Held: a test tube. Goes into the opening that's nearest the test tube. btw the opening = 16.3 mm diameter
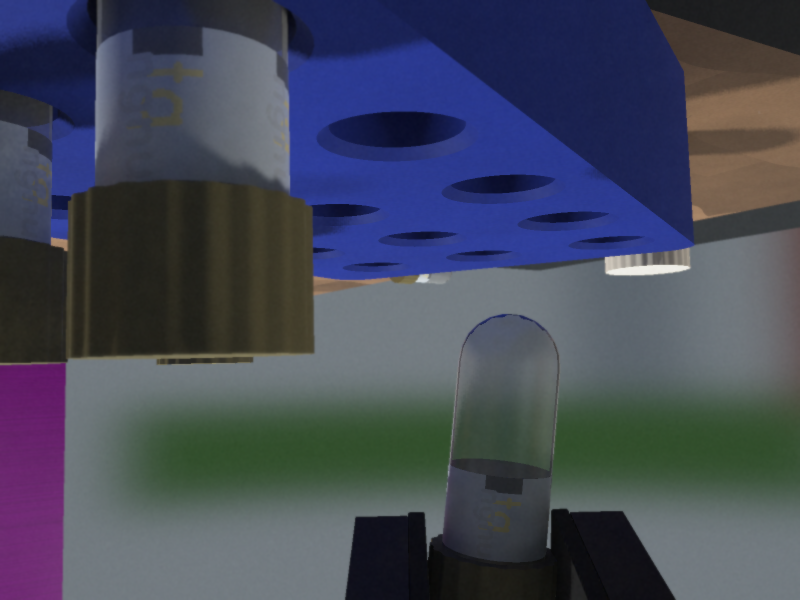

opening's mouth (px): [502, 190]
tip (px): [513, 314]
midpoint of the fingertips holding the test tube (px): [487, 560]
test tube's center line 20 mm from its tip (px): [501, 451]
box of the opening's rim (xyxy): [450, 177, 556, 201]
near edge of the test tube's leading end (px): [513, 314]
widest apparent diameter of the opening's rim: 105 px
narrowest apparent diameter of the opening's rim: 24 px
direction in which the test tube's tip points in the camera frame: [0.09, -0.99, 0.05]
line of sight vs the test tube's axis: 87.4°
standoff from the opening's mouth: 20 mm
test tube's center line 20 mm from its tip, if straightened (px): [518, 453]
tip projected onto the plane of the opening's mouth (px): [508, 182]
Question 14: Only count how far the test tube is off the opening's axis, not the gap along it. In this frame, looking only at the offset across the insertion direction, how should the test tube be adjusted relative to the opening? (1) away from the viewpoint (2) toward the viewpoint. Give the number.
1
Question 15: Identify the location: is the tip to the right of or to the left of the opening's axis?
right
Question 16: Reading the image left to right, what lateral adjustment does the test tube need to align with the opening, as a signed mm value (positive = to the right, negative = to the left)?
-1 mm
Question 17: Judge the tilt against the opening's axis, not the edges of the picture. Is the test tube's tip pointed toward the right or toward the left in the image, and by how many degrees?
Toward the right, 6.9°
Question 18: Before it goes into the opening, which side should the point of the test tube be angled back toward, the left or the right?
It should be angled back toward the left.
